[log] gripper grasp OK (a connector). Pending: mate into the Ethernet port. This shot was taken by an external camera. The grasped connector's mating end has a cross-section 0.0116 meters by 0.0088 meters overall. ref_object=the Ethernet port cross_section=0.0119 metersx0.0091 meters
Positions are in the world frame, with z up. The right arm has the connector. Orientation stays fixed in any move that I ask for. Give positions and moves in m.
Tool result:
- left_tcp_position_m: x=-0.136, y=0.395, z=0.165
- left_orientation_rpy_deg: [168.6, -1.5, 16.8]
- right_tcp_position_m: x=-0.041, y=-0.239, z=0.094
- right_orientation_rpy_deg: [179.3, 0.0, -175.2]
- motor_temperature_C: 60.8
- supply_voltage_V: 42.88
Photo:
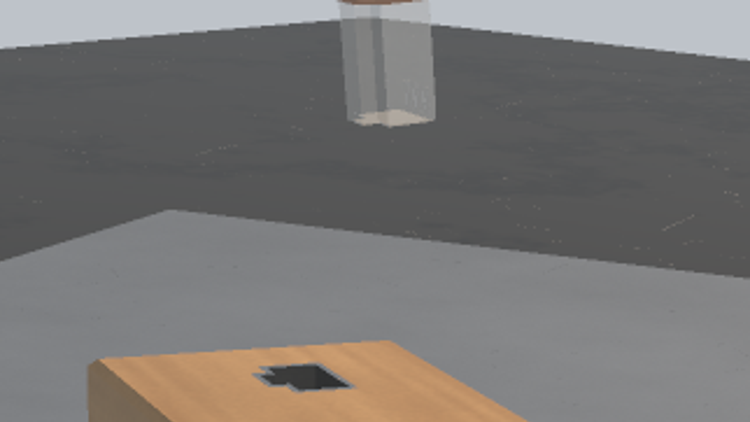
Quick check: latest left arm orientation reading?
[168.6, -1.5, 16.8]

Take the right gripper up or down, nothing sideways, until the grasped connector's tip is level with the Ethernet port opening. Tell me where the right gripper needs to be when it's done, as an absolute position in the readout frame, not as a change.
x=-0.041, y=-0.239, z=0.062

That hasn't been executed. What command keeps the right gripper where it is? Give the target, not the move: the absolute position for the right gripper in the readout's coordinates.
x=-0.041, y=-0.239, z=0.094
